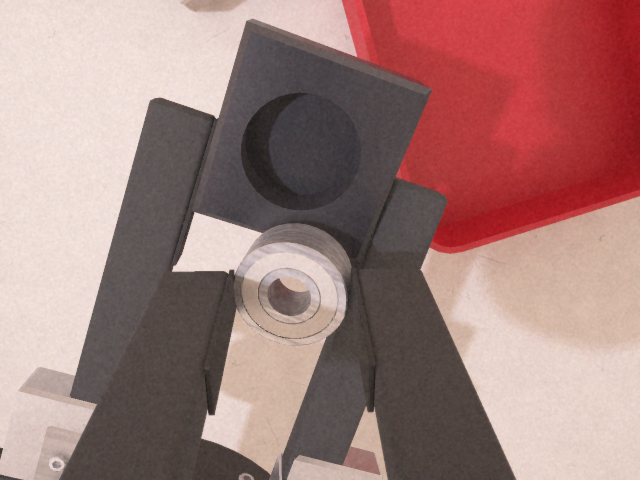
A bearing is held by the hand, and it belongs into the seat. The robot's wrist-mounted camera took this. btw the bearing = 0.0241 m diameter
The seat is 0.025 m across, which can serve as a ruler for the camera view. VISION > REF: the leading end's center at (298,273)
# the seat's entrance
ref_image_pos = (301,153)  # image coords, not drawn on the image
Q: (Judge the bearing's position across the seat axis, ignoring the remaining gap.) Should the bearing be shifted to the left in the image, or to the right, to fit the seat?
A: It should be shifted to the right.
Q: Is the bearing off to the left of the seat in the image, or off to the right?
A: It's off to the left.
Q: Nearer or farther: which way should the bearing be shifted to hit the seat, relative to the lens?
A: Nearer
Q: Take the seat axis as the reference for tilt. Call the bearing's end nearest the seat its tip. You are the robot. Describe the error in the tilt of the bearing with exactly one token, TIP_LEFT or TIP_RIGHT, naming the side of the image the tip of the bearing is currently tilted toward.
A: TIP_RIGHT
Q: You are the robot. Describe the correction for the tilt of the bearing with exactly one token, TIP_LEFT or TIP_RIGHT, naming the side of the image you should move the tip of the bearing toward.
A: TIP_LEFT
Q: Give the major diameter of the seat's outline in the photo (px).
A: 120 px
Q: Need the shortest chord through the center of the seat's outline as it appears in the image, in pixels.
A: 117 px
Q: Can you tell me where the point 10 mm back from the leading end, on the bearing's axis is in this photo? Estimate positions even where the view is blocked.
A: (289,295)
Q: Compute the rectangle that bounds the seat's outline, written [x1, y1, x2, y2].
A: [241, 92, 361, 210]
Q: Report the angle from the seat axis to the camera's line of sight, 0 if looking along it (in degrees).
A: 14°
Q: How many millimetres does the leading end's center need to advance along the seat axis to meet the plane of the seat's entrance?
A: Hard to tell from nearly end-on: about 0 to 13 mm. A side view would settle it.
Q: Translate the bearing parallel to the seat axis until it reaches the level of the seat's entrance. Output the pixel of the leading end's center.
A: (298,269)
